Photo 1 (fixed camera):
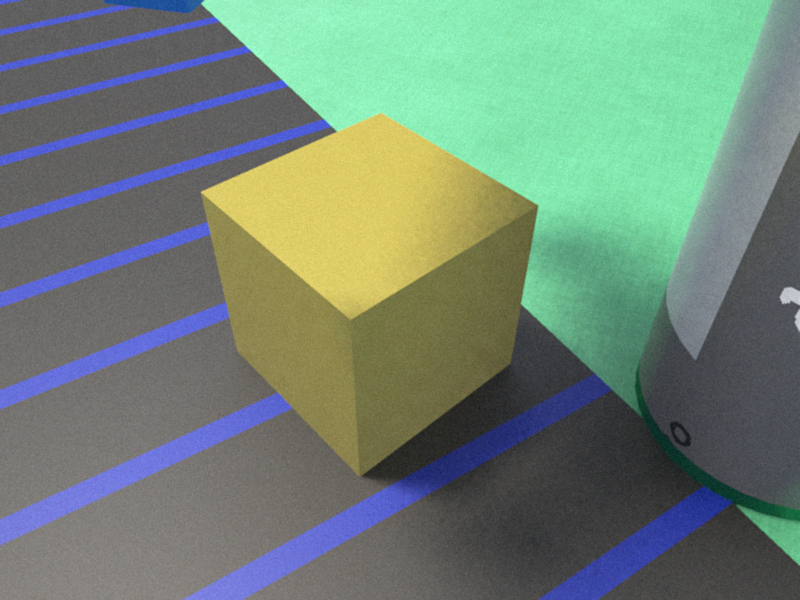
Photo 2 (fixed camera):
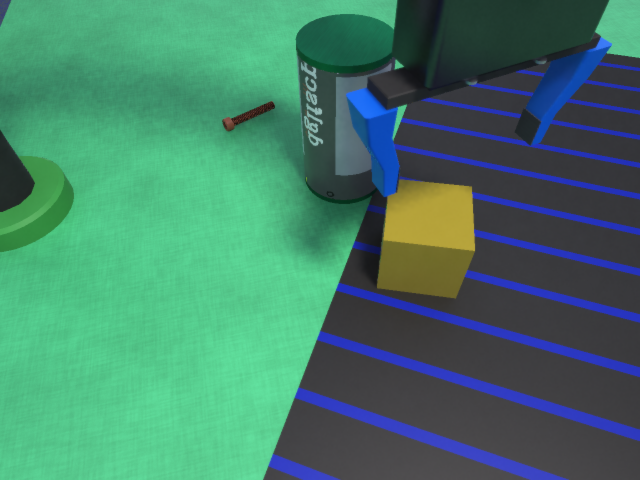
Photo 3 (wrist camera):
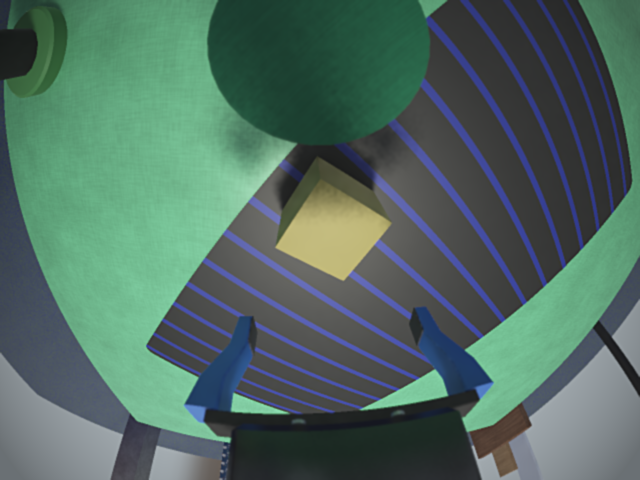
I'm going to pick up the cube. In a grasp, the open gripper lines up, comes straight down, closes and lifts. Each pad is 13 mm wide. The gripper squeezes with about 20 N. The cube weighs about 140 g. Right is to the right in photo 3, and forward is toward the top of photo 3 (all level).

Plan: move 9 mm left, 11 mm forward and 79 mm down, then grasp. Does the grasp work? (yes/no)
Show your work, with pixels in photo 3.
Open fingertips: (256, 229) and (368, 225)
Their height above the table: 34 mm
Way in: a finger hits the cube at (375, 231).
Answer: no

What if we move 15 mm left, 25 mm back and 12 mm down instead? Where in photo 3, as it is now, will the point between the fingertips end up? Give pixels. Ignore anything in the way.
(306, 336)

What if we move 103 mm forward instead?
(342, 95)

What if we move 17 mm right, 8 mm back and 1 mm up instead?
(366, 331)

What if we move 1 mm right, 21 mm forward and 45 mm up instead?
(351, 378)

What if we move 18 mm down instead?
(332, 297)

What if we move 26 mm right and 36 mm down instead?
(371, 275)

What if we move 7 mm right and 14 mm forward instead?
(351, 301)

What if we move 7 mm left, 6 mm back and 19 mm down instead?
(319, 304)
